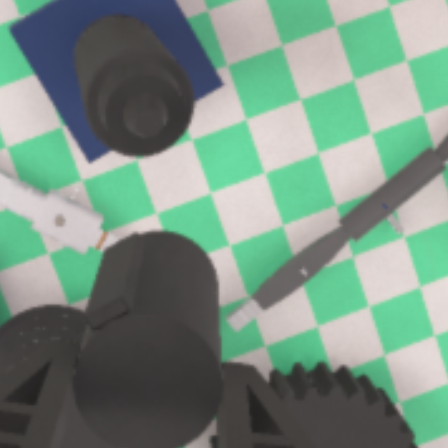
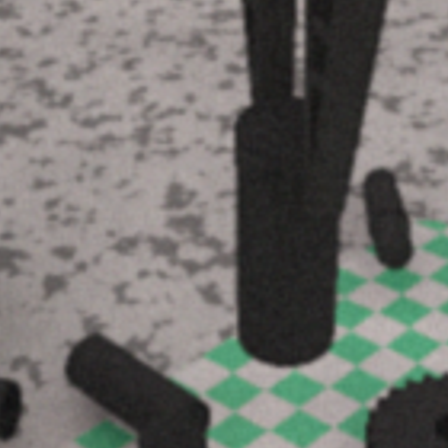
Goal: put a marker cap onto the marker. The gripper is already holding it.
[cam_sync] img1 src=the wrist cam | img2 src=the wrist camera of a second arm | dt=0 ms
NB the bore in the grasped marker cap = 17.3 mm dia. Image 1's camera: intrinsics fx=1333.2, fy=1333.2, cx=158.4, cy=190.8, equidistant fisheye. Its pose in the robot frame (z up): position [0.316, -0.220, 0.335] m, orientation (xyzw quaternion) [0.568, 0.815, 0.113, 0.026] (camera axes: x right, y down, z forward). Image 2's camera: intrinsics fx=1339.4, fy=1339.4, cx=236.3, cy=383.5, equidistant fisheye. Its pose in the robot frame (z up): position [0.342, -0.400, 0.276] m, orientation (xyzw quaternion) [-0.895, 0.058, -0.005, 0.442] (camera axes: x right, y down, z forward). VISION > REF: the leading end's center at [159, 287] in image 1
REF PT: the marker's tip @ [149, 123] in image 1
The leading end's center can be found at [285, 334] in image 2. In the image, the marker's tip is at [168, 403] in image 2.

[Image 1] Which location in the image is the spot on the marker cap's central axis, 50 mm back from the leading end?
[147, 383]
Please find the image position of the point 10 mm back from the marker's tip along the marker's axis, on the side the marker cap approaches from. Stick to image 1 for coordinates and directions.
[154, 133]
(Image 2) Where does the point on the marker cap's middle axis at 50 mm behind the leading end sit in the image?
[290, 130]
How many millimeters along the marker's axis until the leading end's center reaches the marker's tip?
6 mm
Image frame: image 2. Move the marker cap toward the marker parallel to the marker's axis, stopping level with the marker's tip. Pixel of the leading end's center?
[286, 358]
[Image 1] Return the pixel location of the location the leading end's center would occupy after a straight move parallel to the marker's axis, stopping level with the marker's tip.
[156, 277]
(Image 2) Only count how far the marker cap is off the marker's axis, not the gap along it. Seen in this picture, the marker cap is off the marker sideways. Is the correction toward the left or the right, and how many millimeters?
Toward the left, 24 mm
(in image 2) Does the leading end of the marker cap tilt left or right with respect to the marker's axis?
Left
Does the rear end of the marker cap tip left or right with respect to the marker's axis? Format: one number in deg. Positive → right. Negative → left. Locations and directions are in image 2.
2
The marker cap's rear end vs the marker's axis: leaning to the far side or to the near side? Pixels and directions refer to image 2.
Near side
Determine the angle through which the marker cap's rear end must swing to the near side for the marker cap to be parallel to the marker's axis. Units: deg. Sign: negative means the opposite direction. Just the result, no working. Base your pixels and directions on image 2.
-7
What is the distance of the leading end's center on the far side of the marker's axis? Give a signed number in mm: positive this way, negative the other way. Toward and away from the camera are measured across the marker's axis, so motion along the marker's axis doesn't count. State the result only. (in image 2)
13
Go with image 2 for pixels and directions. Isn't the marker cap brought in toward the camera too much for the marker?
No
